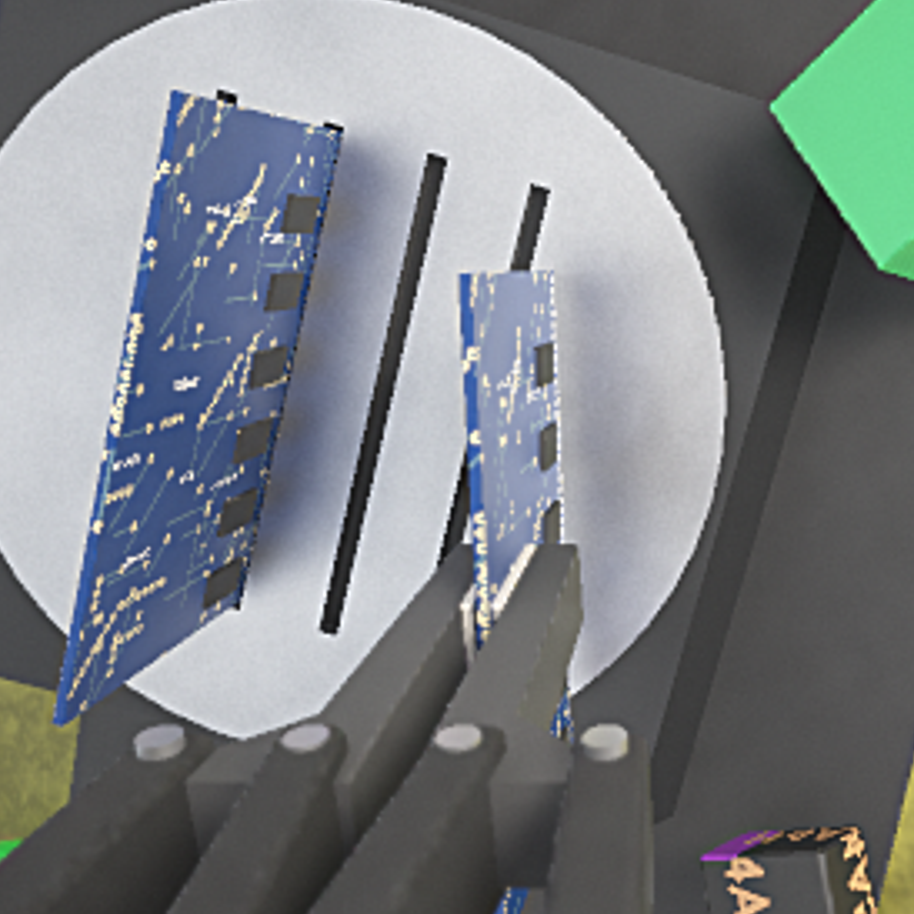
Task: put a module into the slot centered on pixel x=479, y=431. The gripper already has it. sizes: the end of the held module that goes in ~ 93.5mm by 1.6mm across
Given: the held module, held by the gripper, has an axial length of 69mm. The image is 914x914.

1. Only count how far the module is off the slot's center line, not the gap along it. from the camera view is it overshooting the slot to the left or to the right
to the right
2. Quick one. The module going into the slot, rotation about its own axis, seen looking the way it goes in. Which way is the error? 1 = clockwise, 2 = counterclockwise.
2
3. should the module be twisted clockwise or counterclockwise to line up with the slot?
clockwise
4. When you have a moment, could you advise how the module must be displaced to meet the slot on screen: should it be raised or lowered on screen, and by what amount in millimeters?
Raised, 16 mm
